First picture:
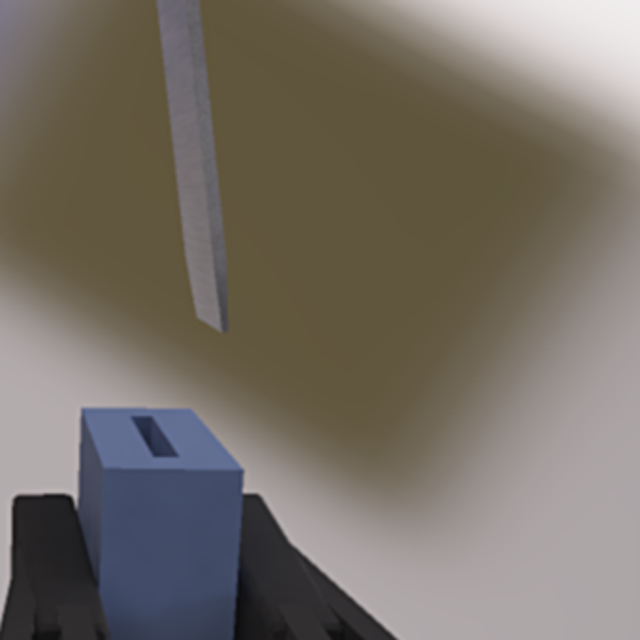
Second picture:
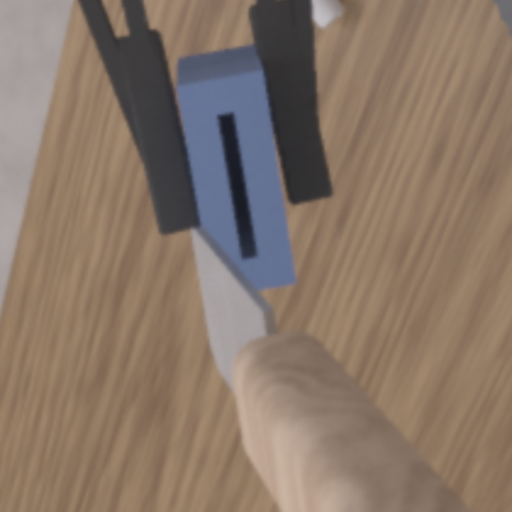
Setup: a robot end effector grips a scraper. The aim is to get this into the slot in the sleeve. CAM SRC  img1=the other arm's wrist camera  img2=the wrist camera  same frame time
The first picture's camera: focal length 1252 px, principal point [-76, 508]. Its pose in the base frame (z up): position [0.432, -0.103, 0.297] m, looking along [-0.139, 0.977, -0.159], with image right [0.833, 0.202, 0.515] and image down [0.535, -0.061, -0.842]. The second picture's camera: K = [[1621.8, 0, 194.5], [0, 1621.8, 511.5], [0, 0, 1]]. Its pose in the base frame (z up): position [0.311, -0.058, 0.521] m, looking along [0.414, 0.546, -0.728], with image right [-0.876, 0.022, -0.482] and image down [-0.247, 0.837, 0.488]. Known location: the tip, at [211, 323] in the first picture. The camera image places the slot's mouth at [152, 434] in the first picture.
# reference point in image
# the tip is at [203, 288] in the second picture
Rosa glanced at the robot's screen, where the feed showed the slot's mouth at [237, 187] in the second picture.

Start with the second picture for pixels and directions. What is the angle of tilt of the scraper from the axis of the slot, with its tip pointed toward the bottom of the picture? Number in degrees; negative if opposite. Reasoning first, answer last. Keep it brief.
Tip at [203, 288]
50 mm back along its center line: [267, 376]
If it were straight, that would be at [206, 382]
The difference has a component of 4.0 px toward the top of the picture
At about 7.09 px/mm, that's 4.0 / 7.09 = 0.6 mm
Its rear end leans asin(0.6 / 50) = 1° that way, so its tip points toward the bottom of the picture
Final answer: +1

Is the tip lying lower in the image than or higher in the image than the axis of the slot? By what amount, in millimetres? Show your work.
Tip at [203, 288], slot at [237, 187]
Gap along the axis ≈ 11.5 mm
Pushed straight in, it lands at [202, 271]
Its miss has a component of 83.8 px toward the bottom of the picture
Scale that way ≈ 5.9 px/mm
Offset = 83.8 / 5.9 = 14.2 mm
Final answer: 14.2 mm lower

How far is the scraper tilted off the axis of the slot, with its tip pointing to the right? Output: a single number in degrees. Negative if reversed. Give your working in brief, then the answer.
Tip at [203, 288]
50 mm back along its center line: [267, 376]
If it were straight, that would be at [206, 382]
The difference has a component of 61.2 px to the right
At about 7.42 px/mm, that's 61.2 / 7.42 = 8.2 mm
Its rear end leans asin(8.2 / 50) = 9° that way, so its tip points to the left
Final answer: -9

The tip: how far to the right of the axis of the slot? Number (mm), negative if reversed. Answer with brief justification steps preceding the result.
Tip at [203, 288], slot at [237, 187]
Gap along the axis ≈ 11.5 mm
Pushed straight in, it lands at [202, 271]
Its miss has a component of 34.8 px to the left
Scale that way ≈ 5.95 px/mm
Offset = 34.8 / 5.95 = 5.8 mm
Final answer: -5.8
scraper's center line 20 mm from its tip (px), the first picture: [193, 158]
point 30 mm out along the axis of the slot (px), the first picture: [165, 167]
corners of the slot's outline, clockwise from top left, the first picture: [129, 415], [152, 415], [180, 457], [153, 456]
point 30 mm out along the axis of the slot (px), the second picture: [243, 226]
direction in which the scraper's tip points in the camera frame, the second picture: [-0.17, -0.36, 0.92]
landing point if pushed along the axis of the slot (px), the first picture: [206, 415]
